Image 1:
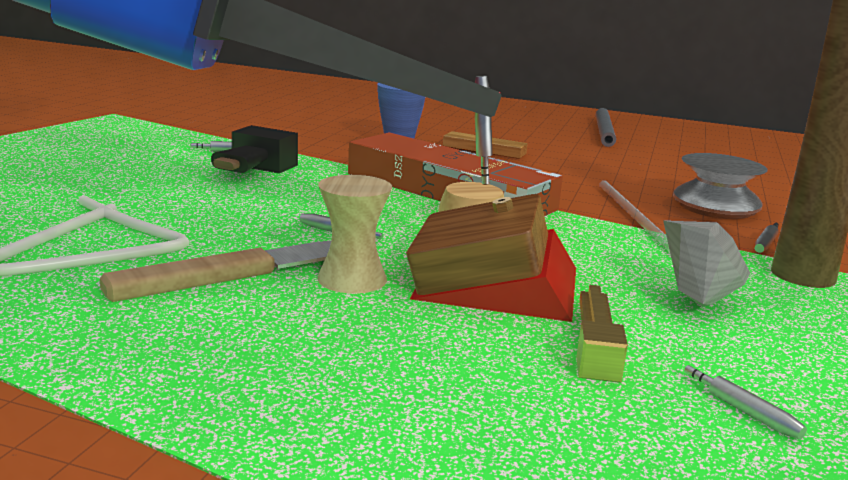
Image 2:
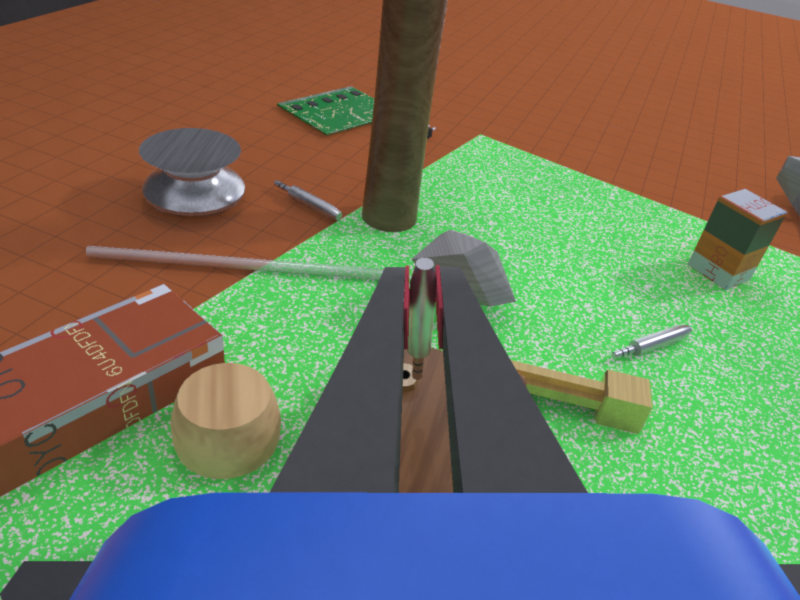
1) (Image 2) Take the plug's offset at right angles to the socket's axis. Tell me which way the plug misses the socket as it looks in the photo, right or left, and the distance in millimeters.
Right, 4.1 millimeters
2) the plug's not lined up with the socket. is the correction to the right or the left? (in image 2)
to the left
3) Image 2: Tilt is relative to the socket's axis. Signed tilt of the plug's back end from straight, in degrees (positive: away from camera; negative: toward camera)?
+11.0°
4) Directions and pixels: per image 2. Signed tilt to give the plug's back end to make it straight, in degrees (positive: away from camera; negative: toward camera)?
-11.0°
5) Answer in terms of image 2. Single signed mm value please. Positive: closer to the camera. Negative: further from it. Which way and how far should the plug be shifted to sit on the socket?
-5.9
